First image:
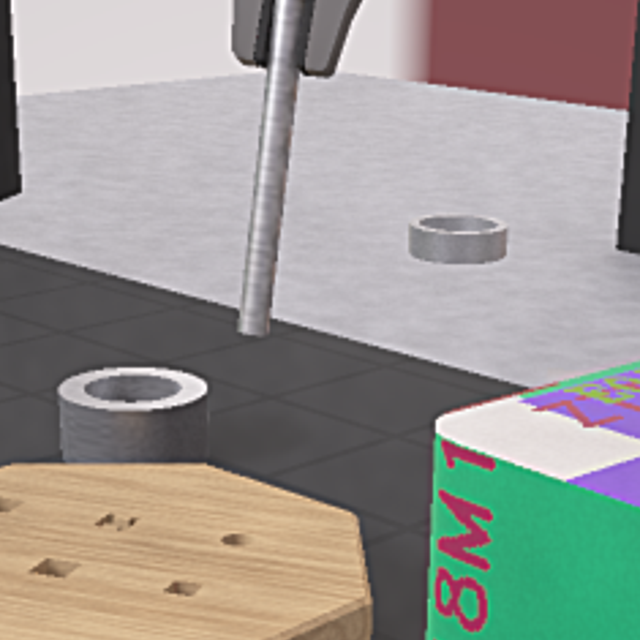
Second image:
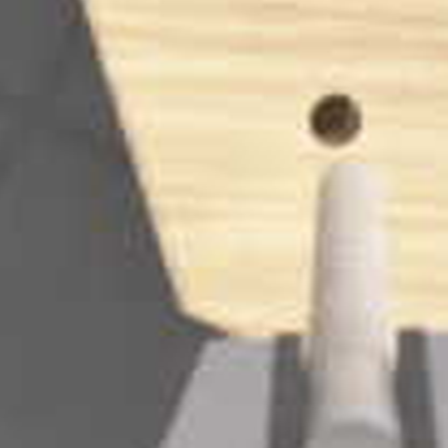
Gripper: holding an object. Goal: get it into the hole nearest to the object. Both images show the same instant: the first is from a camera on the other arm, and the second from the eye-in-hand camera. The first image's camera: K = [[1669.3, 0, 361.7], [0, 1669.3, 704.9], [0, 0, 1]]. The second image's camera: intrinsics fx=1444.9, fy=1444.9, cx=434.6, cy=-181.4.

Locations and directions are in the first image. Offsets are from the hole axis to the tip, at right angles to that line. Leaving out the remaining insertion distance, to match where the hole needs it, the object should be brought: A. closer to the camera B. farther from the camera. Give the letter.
A
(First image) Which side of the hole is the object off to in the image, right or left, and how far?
Right, 2.7 mm
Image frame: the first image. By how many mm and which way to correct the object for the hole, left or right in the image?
2.7 mm left
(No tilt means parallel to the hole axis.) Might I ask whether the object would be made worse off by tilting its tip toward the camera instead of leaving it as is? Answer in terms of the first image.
Yes
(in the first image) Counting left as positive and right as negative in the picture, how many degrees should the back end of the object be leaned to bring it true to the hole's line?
7°
